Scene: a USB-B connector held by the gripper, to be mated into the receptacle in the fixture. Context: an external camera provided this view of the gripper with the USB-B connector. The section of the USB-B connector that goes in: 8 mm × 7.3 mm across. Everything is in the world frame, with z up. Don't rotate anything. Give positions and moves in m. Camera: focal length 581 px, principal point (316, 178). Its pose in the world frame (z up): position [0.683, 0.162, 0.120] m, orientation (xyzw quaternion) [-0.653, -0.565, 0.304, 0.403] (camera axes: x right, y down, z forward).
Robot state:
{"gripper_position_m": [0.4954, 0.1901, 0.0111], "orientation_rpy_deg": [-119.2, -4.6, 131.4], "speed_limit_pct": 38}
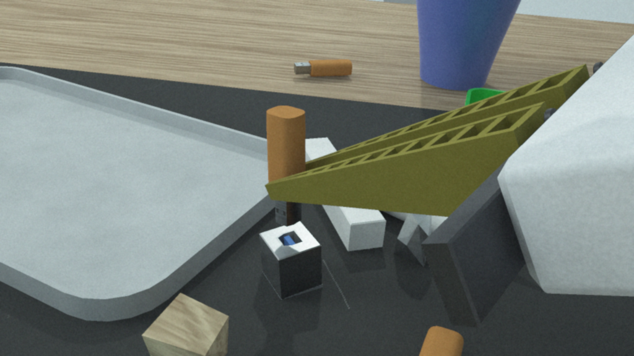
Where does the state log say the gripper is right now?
[0.4954, 0.1901, 0.0111]
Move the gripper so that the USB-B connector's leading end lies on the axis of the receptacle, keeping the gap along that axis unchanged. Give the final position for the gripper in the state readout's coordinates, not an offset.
[0.4964, 0.1905, 0.0111]
